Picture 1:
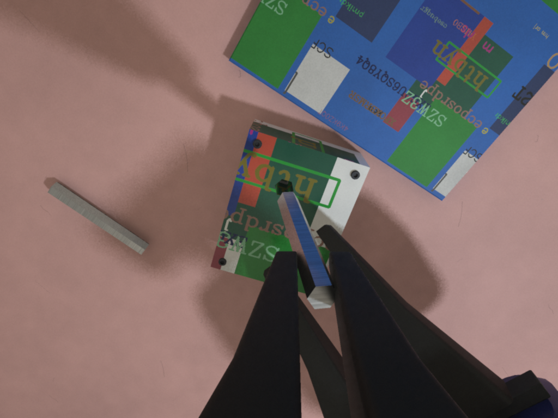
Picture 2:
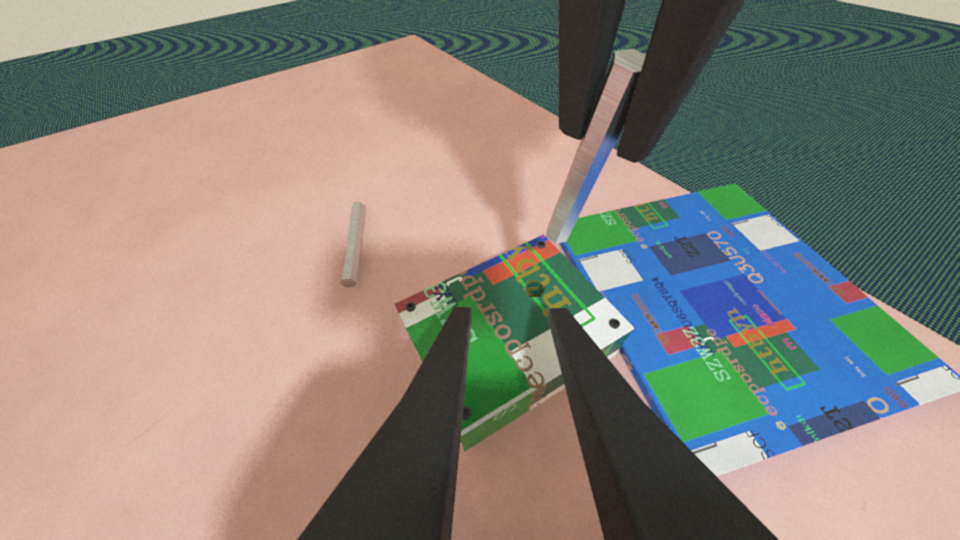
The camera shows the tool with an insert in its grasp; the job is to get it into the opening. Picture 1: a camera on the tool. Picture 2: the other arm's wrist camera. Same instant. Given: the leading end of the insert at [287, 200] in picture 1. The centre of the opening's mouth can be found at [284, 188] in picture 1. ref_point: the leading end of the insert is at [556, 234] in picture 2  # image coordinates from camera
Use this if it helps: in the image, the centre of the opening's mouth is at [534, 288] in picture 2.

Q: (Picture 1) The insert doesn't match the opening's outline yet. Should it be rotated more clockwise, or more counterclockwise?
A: It should be rotated more clockwise.
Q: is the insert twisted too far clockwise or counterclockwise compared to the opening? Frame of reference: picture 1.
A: counterclockwise
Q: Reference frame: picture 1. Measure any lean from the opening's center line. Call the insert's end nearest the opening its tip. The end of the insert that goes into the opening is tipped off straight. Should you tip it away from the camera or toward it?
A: away
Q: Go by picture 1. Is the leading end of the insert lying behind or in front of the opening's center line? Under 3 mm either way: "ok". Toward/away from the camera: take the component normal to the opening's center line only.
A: in front
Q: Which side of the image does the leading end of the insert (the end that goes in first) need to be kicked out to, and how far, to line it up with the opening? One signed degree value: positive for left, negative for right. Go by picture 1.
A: -10°
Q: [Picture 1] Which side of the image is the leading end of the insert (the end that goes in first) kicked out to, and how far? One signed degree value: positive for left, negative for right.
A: 10°
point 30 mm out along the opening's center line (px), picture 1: [282, 212]
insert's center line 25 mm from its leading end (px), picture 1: [298, 229]
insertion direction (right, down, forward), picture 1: [0.03, -0.39, 0.92]
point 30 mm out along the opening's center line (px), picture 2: [542, 242]
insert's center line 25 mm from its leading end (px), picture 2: [577, 186]
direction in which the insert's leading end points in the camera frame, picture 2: [-0.05, 0.48, 0.88]
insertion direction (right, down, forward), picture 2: [0.03, 0.61, 0.79]
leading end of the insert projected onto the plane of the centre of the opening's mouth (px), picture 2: [546, 282]
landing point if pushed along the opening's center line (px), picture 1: [288, 176]
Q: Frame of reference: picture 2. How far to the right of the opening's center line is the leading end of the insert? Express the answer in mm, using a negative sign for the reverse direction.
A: 4.5
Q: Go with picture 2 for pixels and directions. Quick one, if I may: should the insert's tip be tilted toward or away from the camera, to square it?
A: Toward
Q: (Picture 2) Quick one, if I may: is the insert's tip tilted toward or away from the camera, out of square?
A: Away
